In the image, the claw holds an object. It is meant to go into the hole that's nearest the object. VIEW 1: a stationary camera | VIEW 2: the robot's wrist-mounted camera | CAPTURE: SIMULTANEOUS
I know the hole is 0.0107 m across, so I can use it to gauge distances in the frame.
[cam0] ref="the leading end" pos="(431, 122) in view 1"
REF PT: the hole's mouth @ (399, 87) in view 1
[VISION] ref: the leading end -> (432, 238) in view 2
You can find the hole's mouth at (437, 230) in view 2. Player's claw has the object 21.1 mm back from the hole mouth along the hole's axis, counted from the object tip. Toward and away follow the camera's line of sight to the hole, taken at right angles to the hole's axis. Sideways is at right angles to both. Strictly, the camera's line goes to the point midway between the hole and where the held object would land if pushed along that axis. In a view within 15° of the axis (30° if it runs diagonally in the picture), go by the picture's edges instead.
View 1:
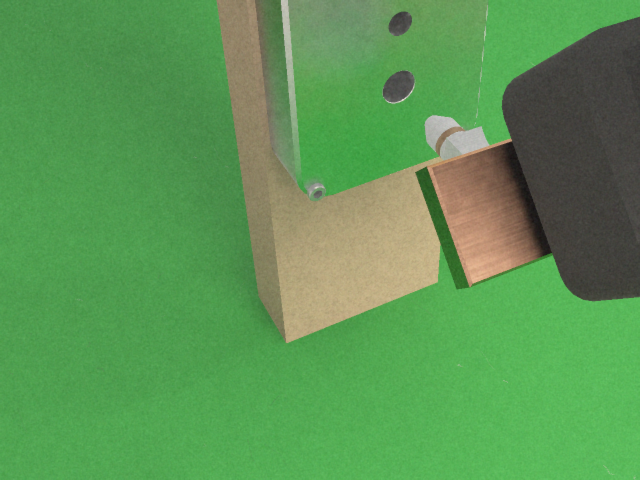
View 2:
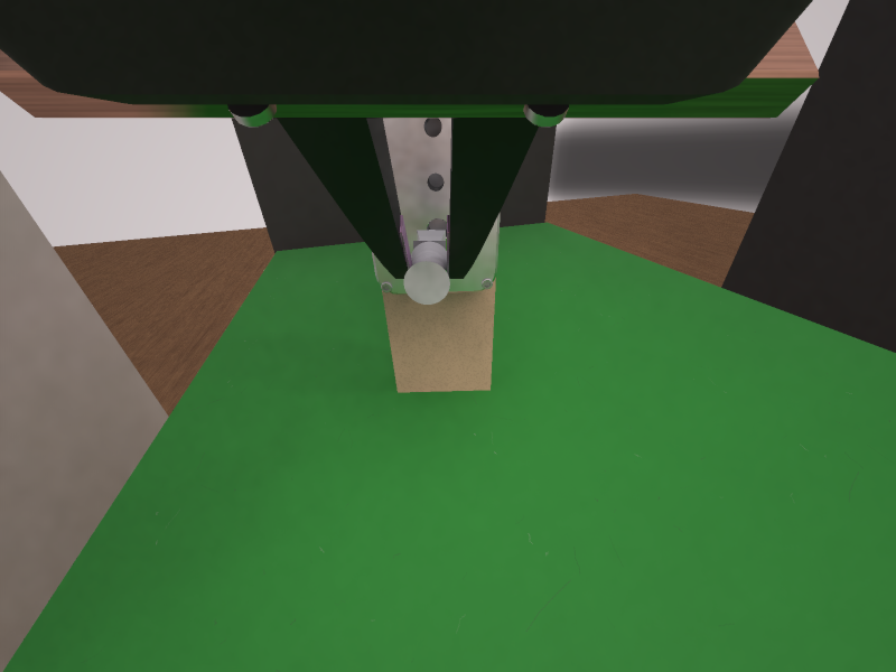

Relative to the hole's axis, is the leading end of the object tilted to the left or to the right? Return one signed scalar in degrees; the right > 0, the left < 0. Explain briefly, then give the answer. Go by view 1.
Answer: Leading end at (431, 122)
10 mm back along its center line: (450, 141)
If it were straight, that would be at (450, 142)
The difference has a component of 0.1 px to the right
At about 3.76 px/mm, that's 0.1 / 3.76 = 0.0 mm
Its tail end leans asin(0.0 / 10) = 0° that way
Answer: 0

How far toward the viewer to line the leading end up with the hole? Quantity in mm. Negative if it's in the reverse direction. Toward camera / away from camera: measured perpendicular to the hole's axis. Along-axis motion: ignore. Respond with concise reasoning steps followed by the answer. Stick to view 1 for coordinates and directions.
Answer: View 1: leading end at (431, 122), hole at (399, 87)
View 2: leading end at (432, 238), hole at (437, 230)
Let g be the gap along the axis, d the offset away from view 1's camera, and s the offset to the right in view 1
s ≈ -0.3 mm
In view 1 it looks 13.3 mm out along the axis: 0.71 g + 0.71 d = 13.3
In view 2 it looks -1.8 mm across the axis (right is positive): 0.69 d + 0.72 s = -1.8
Solving: g = 21.0 mm, d = -2.3 mm
Answer: -2.3
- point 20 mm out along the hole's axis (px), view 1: (434, 123)
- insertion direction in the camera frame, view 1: [-0.43, -0.62, 0.65]
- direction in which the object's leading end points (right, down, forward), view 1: [-0.44, -0.62, 0.65]
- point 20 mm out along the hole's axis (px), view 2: (436, 241)
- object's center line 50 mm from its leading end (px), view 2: (427, 282)
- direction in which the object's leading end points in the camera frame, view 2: [0.00, -0.52, 0.86]
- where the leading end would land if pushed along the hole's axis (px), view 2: (434, 226)
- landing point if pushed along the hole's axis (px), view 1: (394, 83)
